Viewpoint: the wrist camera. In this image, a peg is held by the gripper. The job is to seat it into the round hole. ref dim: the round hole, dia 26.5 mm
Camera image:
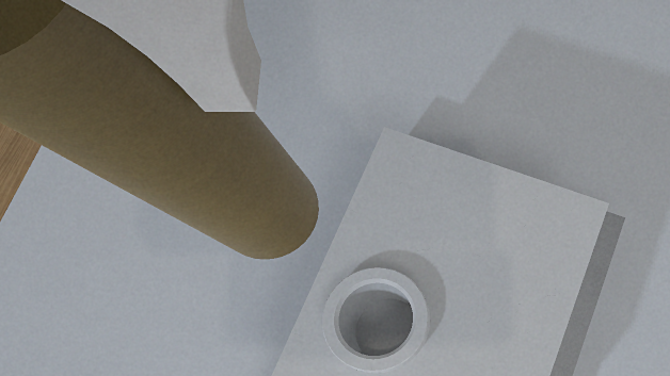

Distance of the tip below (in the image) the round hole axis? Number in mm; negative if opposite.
-9.8
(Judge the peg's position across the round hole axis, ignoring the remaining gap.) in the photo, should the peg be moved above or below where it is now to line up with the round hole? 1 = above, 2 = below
2
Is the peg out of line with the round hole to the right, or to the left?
left
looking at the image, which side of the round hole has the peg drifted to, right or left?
left
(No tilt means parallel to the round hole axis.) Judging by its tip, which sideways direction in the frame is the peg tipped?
Left
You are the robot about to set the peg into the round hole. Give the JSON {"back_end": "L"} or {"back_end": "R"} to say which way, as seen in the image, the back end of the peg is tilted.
{"back_end": "R"}
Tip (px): [267, 209]
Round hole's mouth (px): [375, 318]
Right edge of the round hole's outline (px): [412, 318]
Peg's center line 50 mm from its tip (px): [138, 102]
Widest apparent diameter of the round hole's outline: 76 px
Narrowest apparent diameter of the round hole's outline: 72 px
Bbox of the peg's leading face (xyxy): [215, 160, 318, 259]
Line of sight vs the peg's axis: 25°
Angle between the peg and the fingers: 5°
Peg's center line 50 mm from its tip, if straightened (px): [128, 74]
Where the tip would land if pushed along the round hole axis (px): [351, 291]
